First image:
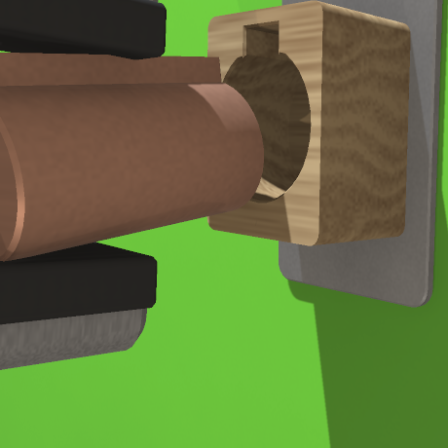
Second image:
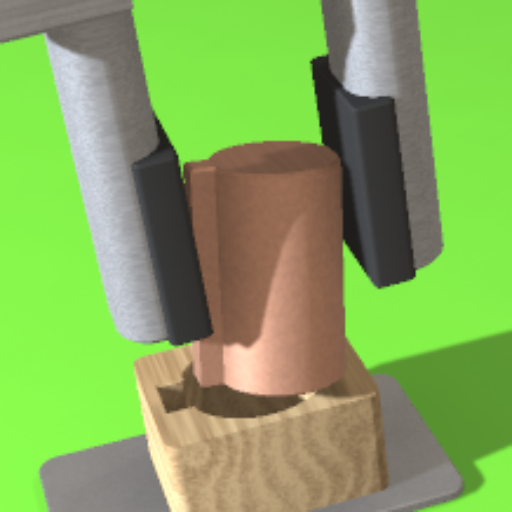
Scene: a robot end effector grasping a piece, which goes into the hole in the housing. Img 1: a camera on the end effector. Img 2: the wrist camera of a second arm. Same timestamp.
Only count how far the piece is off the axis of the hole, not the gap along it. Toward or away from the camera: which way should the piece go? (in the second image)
Away from the camera
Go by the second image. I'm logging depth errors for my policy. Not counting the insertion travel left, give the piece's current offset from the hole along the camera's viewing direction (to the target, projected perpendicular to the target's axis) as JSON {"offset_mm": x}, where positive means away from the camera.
{"offset_mm": -5.6}
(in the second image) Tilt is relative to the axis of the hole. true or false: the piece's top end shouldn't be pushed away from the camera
true
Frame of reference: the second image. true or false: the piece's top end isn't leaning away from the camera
false
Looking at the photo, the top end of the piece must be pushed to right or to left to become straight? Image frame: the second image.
left
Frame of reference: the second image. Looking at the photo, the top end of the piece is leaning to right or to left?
right
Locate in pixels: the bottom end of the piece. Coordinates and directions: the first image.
[218, 146]
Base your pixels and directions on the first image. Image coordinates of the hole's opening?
[259, 124]
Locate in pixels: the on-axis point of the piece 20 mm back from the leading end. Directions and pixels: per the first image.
[106, 160]
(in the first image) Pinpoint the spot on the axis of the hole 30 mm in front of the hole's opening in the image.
[66, 111]
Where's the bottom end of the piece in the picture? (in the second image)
[281, 371]
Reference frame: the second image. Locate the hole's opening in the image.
[252, 375]
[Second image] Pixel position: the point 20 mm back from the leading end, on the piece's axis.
[277, 260]
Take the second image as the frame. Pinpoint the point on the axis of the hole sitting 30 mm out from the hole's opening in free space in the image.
[230, 224]
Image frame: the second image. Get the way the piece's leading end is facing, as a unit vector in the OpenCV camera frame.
[0.03, 0.96, 0.29]
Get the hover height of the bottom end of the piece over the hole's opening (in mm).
3.5
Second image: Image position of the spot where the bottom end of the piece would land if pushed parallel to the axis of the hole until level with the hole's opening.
[283, 388]
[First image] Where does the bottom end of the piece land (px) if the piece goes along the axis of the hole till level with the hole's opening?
[236, 147]
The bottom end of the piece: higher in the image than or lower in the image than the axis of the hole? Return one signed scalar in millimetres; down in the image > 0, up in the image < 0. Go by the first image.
4.0
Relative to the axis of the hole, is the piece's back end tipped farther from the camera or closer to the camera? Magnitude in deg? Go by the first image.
8.4° closer
